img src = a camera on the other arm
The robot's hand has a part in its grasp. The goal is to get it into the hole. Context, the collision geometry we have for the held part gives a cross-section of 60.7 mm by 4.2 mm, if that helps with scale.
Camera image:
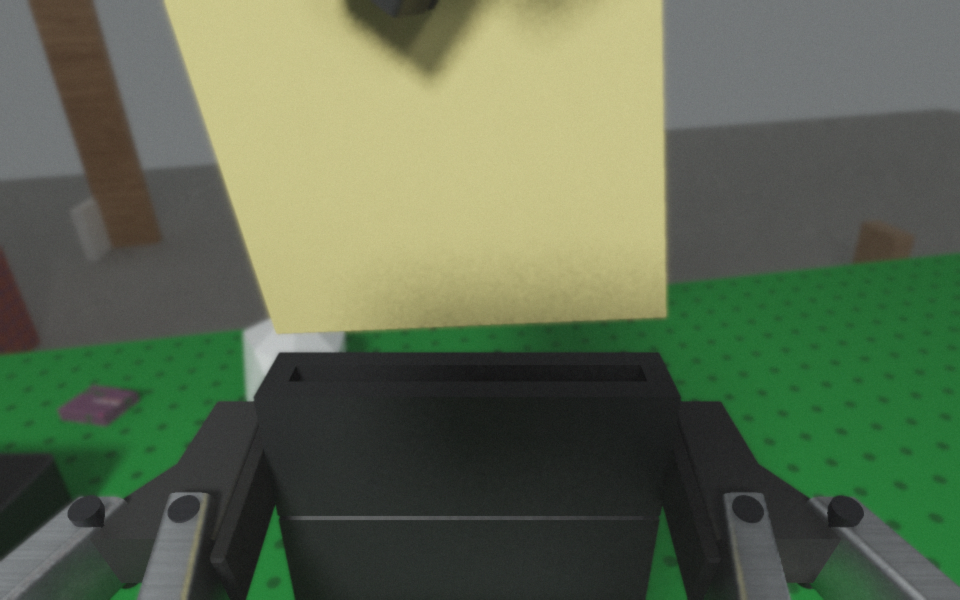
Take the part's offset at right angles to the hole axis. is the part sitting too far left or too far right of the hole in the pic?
too far left

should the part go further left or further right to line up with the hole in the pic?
further right

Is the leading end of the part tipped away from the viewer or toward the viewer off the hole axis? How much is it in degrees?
toward, 1°

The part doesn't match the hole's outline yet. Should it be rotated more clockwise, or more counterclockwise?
It should be rotated more counterclockwise.

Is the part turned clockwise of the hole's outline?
Yes.

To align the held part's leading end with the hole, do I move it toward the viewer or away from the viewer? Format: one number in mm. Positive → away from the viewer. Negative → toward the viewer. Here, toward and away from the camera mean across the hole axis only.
7

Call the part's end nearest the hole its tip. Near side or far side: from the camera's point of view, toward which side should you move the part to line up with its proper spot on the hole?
Far side

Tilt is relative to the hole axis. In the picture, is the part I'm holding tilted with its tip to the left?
No

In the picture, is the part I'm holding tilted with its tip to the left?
No

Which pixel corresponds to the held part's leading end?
(460, 320)

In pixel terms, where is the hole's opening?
(468, 373)

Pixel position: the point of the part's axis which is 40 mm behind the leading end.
(409, 42)

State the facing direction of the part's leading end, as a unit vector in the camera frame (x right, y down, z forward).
[0.14, 0.89, 0.43]

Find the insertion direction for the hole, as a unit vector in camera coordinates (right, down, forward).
[0.00, 0.90, 0.44]

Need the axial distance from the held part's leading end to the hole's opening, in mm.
14 mm

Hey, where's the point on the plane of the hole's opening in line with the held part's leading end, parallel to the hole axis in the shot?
(461, 397)

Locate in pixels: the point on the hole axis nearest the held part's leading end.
(467, 299)
